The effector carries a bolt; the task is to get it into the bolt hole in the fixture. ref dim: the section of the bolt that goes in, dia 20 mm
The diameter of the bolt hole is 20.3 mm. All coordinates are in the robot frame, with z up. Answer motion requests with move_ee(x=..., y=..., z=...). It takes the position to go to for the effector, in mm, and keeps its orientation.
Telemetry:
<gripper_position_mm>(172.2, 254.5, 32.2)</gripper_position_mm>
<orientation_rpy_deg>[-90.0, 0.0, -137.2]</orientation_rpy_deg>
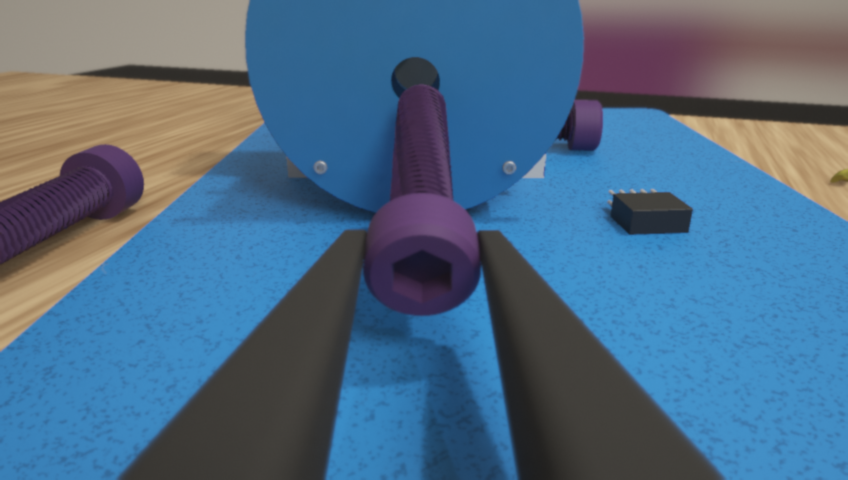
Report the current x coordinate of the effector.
172.2 mm
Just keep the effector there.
move_ee(x=172.2, y=254.5, z=32.2)
